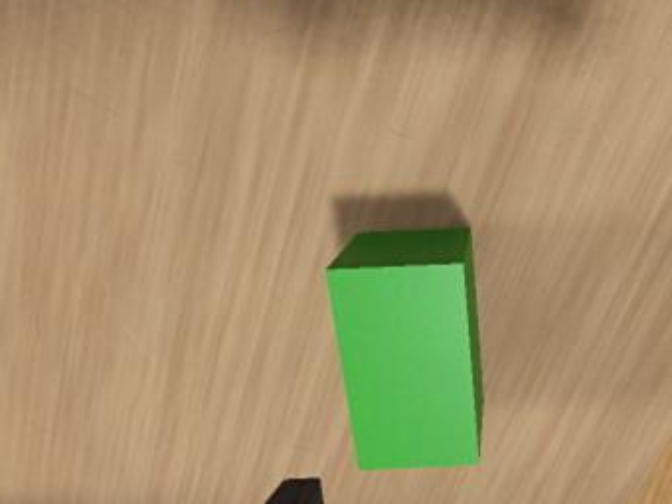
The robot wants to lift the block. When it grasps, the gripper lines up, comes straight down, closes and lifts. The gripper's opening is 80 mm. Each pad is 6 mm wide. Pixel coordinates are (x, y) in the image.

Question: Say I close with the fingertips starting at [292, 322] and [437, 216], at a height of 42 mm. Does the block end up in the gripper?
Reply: No.
